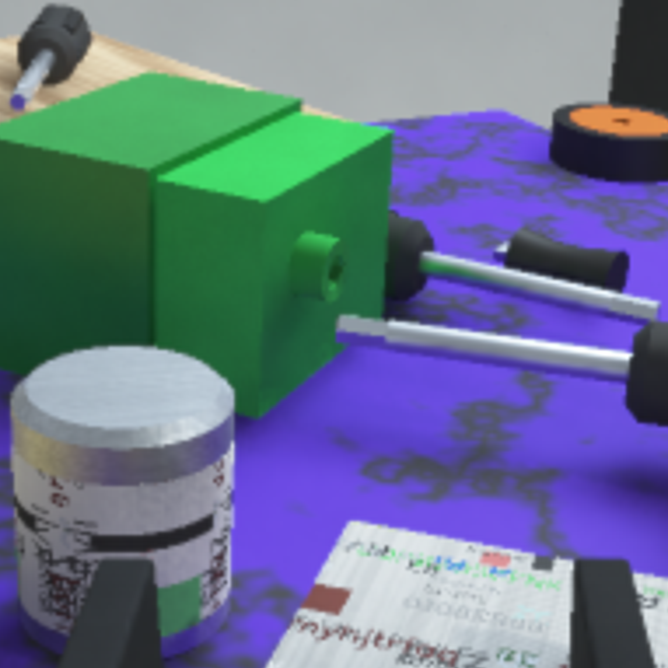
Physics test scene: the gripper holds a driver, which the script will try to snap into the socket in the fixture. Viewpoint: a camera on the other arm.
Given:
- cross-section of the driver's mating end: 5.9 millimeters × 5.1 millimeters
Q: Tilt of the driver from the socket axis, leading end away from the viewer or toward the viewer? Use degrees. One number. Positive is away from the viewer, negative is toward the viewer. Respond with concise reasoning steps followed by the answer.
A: If it were straight, the driver would be seen about 68° from end-on
It's seen about 79° from end-on
Its rear end leans 79 - 68 = 11° away from the viewer, so its leading end points toward the viewer
=> -11
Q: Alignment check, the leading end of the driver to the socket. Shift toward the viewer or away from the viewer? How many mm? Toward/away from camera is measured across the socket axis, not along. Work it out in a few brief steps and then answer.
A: Leading end at (337, 328), socket at (336, 270)
Gap along the axis ≈ 2.1 mm
Pushed straight in, it lands at (327, 326)
Its miss has a component of 3.9 px away from the viewer
Scale that way ≈ 2.02 px/mm
Offset = 3.9 / 2.02 = 1.9 mm
=> Toward, 1.9 mm
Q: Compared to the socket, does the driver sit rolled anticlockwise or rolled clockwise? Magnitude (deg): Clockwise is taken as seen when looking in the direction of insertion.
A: Hard to tell from this view: probably between 53° clockwise and 1° clockwise. I'd look again from closer, or from another side.
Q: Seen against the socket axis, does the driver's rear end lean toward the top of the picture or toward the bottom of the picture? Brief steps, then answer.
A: Leading end at (337, 328)
50 mm back along its center line: (600, 365)
If it were straight, that would be at (590, 387)
The difference has a component of 23.2 px toward the top of the picture
At about 5.49 px/mm, that's 23.2 / 5.49 = 4.2 mm
Its rear end leans asin(4.2 / 50) = 5° that way, so its leading end points toward the bottom of the picture
=> Up
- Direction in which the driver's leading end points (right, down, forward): [-0.98, -0.14, 0.14]
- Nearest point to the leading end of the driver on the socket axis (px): (346, 273)
